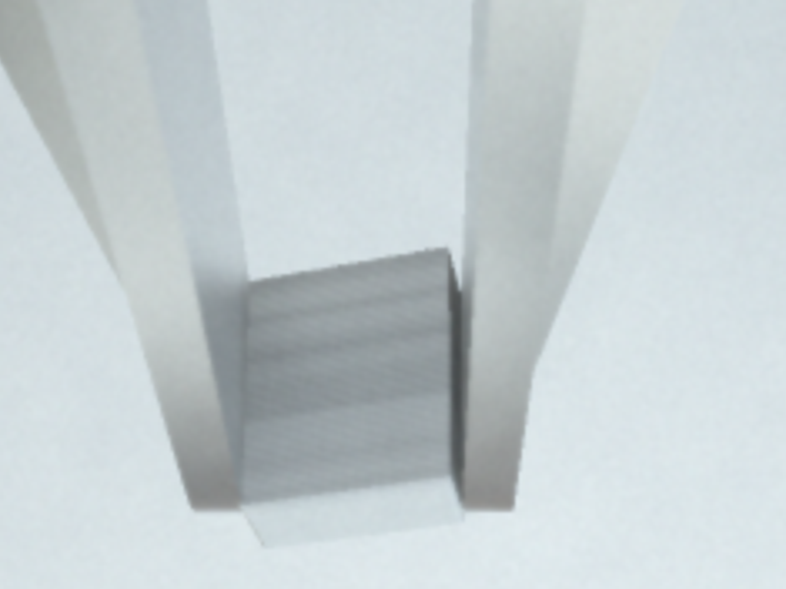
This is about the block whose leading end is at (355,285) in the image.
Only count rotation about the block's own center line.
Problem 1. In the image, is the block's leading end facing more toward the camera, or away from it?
away
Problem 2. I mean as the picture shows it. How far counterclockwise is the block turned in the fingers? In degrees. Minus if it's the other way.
12
